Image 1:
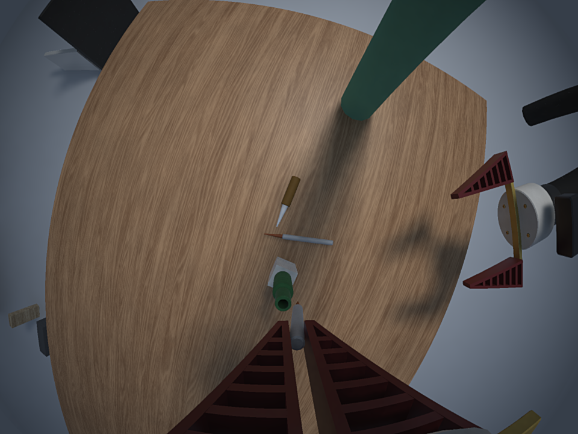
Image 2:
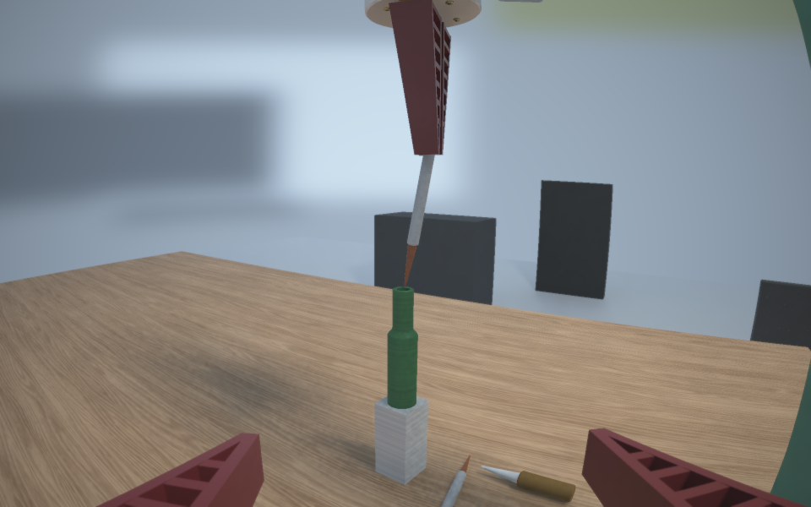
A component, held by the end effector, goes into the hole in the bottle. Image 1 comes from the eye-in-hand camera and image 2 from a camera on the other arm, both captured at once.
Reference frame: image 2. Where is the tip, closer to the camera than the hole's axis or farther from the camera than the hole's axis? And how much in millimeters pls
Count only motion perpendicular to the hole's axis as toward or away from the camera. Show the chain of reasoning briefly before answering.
Image 2: tip at [404, 285], hole at [403, 289]
Image 1: tip at [297, 301], hole at [283, 304]
Let g be the gap along the axis, d the offset away from image 2's camera, and s the offset to the right in image 2
s ≈ 1.1 mm
In image 2 it looks 2.3 mm out along the axis: 0.97 g + 0.25 d = 2.3
In image 1 it looks 12.4 mm across the axis (right is positive): -0.98 d - 0.2 s = 12.4
Solving: g = 5.7 mm, d = -12.9 mm
So: closer, 12.9 mm

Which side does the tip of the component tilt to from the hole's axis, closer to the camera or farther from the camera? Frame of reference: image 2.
closer

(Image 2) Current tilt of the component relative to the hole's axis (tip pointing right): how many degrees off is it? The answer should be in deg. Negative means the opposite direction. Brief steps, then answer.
Tip at [404, 285]
50 mm back along its center line: [419, 209]
If it were straight, that would be at [406, 207]
The difference has a component of 13.1 px right
At about 1.59 px/mm, that's 13.1 / 1.59 = 8.2 mm
Its back end leans asin(8.2 / 50) = 9° that way, so its tip points left
So: -9
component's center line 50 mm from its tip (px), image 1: [297, 316]
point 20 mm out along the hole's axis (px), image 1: [283, 312]
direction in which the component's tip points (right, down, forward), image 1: [0.06, 0.14, 0.99]
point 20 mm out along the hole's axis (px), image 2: [403, 259]
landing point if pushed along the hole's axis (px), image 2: [404, 294]
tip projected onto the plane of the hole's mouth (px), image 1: [297, 299]
